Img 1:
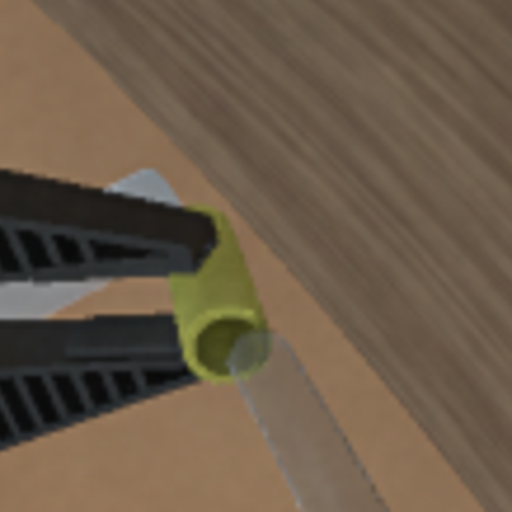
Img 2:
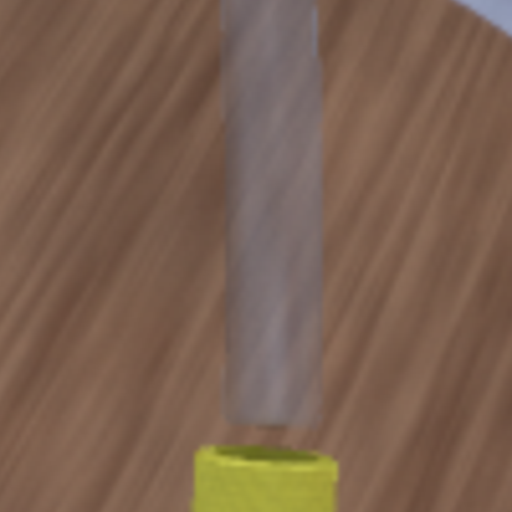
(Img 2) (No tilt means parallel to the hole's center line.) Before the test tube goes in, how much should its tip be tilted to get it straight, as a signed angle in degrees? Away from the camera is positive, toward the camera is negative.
+7°
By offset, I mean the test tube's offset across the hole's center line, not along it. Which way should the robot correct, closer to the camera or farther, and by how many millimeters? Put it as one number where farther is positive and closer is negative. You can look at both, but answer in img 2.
-4.6 mm
